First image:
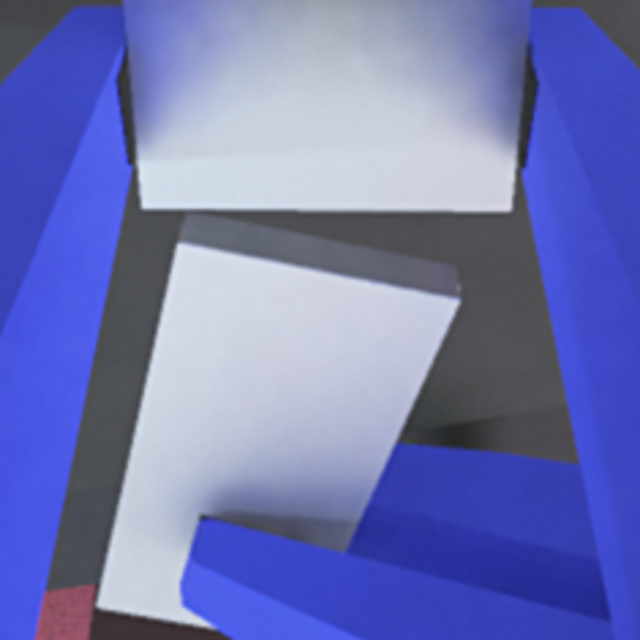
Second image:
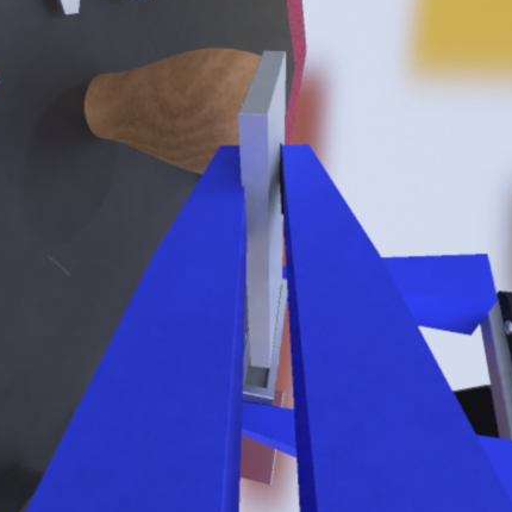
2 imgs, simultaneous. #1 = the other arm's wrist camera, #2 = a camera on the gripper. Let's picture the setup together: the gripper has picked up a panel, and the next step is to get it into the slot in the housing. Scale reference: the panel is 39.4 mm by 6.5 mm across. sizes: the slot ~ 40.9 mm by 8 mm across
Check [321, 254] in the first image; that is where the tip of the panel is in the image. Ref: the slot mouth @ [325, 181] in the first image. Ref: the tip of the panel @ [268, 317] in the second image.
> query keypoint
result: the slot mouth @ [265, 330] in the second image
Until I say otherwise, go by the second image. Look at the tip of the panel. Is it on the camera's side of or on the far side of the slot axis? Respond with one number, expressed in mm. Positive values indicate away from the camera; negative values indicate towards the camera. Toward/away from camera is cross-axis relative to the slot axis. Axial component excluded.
0.5
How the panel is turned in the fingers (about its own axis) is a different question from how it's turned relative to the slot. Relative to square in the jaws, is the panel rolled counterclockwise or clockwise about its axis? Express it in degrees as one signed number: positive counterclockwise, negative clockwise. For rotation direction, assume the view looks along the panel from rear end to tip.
-8
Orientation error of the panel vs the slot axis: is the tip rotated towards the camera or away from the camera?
Towards
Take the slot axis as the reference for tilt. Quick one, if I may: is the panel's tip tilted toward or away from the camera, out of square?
Toward
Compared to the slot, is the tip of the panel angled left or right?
Right.
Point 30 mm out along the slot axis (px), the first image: [325, 353]
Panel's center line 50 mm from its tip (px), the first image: [250, 465]
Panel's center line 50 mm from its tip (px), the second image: [266, 216]
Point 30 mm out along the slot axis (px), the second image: [272, 298]
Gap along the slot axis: 12.0 mm
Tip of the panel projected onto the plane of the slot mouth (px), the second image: [265, 329]
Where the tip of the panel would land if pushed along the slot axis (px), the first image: [321, 181]
